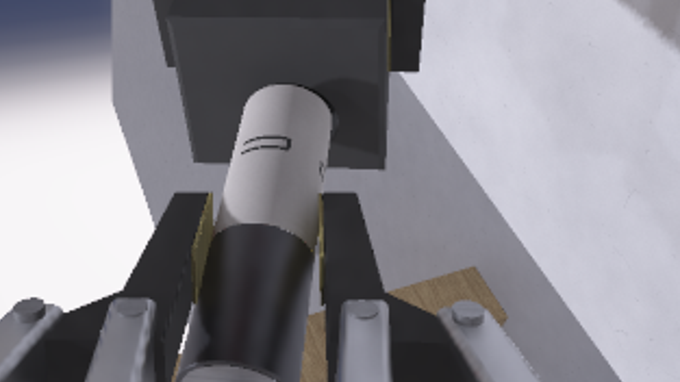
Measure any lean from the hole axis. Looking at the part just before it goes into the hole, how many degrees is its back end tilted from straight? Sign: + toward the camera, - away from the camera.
-3°
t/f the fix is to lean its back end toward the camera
true
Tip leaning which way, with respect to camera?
Toward the camera.
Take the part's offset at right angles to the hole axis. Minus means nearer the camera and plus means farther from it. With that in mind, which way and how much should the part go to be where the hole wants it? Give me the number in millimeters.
+6.7 mm
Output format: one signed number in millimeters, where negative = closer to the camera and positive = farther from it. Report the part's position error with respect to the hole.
-6.7
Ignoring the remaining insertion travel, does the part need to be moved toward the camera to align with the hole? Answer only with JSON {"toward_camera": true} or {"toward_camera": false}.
{"toward_camera": false}
